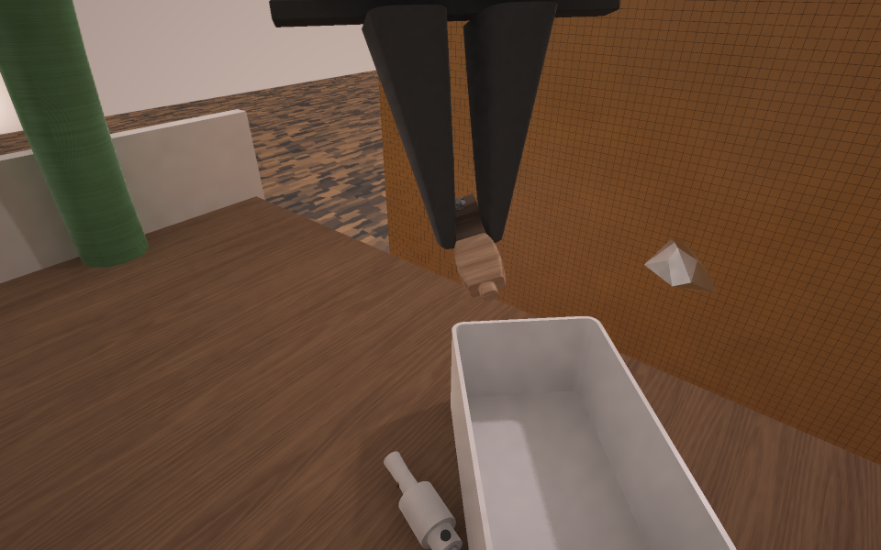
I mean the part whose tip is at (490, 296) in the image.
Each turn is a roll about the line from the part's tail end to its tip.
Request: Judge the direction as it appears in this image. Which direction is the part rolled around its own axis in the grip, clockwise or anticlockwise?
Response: anticlockwise

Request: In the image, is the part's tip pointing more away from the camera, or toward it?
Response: toward

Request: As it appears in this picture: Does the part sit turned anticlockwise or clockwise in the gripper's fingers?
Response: anticlockwise
